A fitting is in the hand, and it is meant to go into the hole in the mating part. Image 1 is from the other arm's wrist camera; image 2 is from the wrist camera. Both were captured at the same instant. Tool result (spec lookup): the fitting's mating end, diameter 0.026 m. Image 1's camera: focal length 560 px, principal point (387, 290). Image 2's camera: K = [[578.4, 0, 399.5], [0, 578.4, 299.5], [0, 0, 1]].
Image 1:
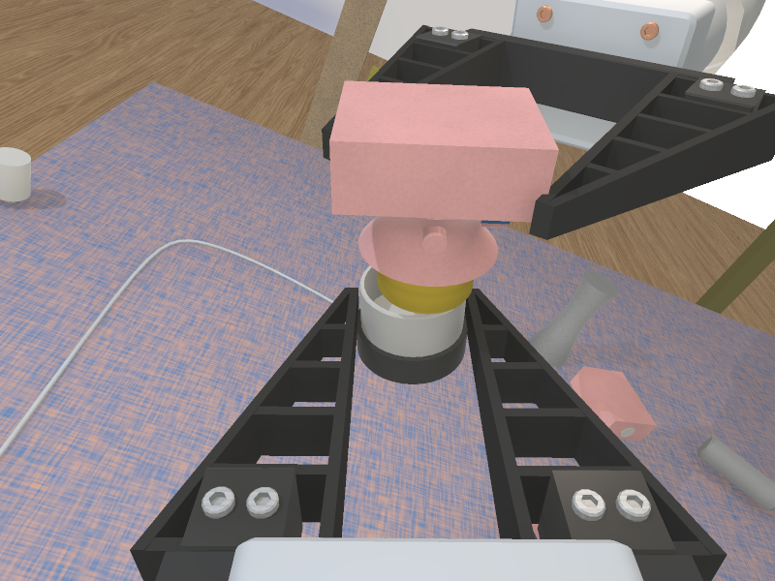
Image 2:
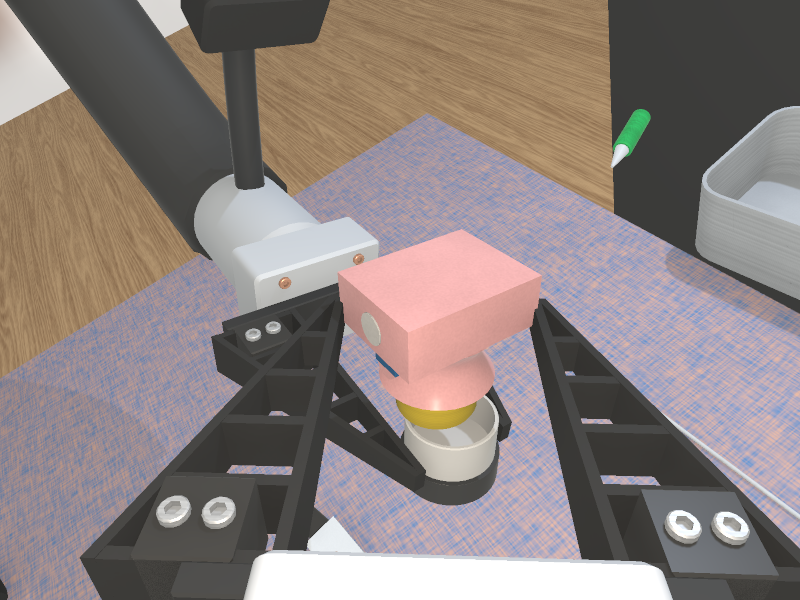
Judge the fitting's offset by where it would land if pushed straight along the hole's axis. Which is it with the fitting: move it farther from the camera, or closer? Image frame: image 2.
Move it closer to the camera, 1.8 mm.
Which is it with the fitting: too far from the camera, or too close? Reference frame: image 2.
Too far from the camera, 1.8 mm.
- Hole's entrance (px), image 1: (413, 282)
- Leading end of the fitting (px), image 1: (424, 284)
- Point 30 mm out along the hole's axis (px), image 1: (417, 187)
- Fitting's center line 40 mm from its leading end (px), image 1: (436, 145)
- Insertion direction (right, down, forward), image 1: [0.00, 0.78, 0.63]
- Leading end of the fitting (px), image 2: (436, 401)
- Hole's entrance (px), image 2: (451, 413)
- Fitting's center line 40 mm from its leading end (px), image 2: (438, 297)
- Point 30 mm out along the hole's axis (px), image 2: (456, 338)
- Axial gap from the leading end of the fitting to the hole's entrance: 3.3 mm
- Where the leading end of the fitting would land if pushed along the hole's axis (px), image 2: (435, 408)
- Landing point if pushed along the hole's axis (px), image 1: (423, 293)
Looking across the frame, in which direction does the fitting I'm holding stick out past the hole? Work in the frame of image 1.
To the right.
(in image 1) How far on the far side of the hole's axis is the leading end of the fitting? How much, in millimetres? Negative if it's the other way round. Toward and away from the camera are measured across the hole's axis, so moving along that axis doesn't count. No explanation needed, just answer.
-4.5
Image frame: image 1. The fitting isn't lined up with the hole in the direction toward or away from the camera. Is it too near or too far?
Too near
